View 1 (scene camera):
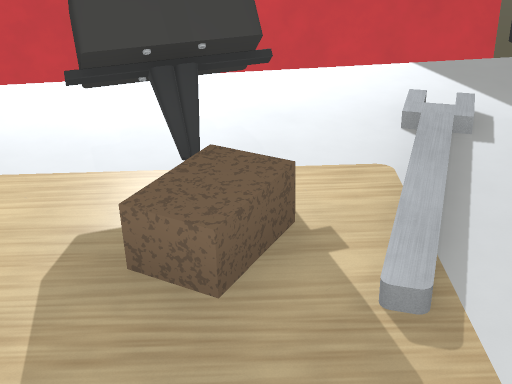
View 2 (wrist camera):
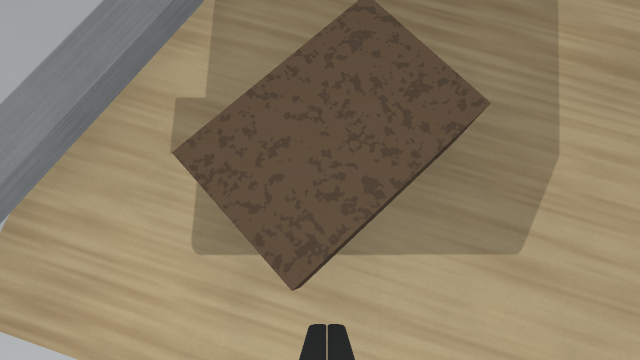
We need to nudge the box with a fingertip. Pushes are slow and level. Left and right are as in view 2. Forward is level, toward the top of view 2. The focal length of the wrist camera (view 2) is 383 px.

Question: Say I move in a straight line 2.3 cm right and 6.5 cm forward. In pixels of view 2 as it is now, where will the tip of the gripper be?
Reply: (391, 132)

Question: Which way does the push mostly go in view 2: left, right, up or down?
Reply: up

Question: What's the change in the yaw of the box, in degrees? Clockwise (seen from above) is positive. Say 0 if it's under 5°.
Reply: -11

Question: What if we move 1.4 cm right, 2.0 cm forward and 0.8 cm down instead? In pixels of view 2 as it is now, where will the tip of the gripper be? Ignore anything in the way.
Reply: (367, 262)
